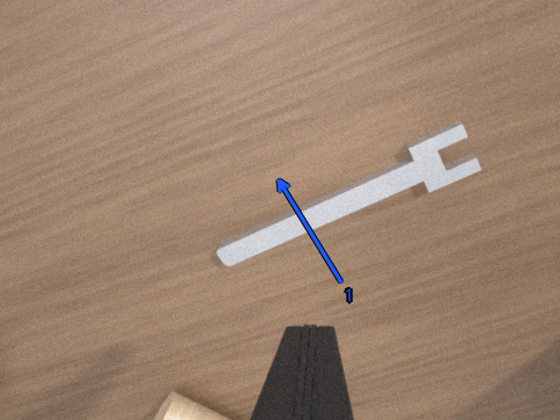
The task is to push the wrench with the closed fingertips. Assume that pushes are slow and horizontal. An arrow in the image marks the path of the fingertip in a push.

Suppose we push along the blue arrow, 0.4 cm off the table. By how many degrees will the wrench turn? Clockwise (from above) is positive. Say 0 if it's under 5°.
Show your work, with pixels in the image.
The push goes from [340, 281] to [279, 180].
In the image, it goes mostly up.
The center of mass is at [350, 198].
The push's line passes left of the center of mass.
Pushing up, left of the center of mass, turns it clockwise.
Answer: 27
